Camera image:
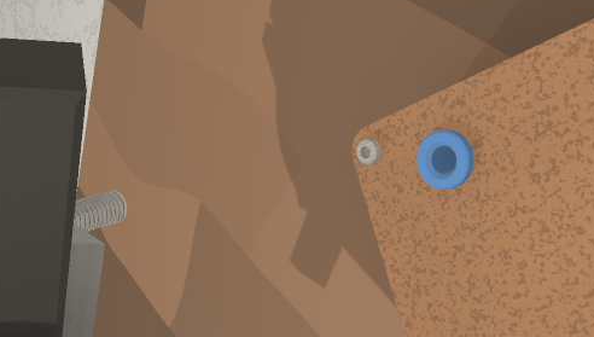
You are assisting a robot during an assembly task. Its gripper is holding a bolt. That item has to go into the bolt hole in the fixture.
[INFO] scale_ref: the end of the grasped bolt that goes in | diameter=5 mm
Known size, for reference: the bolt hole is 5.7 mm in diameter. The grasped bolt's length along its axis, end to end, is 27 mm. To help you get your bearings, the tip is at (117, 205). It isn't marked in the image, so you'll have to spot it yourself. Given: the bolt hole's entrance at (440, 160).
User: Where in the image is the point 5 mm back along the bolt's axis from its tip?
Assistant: (91, 213)
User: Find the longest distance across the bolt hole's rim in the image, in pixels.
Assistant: 29 px
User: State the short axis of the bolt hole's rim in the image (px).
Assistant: 25 px
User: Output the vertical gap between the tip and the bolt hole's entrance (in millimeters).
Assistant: 73.4 mm
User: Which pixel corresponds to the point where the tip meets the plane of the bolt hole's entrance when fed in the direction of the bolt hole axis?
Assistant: (443, 144)
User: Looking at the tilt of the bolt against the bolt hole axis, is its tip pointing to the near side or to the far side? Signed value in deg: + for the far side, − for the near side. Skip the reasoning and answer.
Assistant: 8
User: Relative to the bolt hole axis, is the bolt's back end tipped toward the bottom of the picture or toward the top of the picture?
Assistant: Down
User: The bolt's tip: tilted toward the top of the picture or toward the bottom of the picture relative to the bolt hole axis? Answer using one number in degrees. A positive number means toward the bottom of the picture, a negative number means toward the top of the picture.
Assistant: -4
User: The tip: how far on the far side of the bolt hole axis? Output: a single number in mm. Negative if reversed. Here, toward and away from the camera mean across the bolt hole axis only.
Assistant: -1.1
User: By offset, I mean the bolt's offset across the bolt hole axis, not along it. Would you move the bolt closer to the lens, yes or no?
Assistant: No
